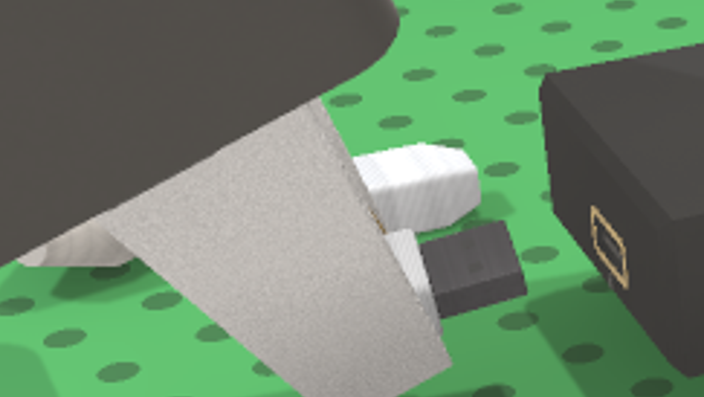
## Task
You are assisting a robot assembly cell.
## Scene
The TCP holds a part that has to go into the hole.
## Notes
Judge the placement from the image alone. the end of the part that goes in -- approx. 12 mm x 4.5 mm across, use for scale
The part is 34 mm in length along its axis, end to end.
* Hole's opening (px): [608, 246]
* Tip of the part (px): [516, 256]
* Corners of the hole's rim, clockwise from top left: [592, 211], [621, 246], [625, 281], [596, 245]
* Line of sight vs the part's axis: 88°
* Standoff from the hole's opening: 12.4 mm
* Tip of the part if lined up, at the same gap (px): [520, 266]
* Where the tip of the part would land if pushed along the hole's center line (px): [604, 236]

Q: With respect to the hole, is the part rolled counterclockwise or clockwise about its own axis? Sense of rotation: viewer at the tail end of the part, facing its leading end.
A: Clockwise

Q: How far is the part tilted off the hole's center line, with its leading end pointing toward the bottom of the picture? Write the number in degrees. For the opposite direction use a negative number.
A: -3

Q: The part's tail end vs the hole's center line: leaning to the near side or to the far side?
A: Far side

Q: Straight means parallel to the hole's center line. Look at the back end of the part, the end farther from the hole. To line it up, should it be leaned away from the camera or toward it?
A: Toward it
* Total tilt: 10°
